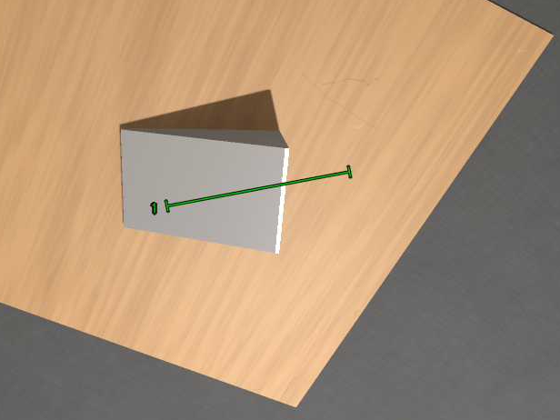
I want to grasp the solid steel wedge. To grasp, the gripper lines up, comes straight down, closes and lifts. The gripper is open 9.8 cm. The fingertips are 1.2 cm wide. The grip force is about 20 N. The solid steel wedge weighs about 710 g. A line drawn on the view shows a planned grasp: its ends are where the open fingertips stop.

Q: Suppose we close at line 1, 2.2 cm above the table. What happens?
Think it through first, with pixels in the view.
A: Open fingertips: [167, 206] and [349, 171]
Way in: clear.
The fingers overlap it by 1.0 cm from their tips.
They meet a corner or a slope.
That's too steep for friction to hold.
Answer: It slips out of the fingers as they lift.
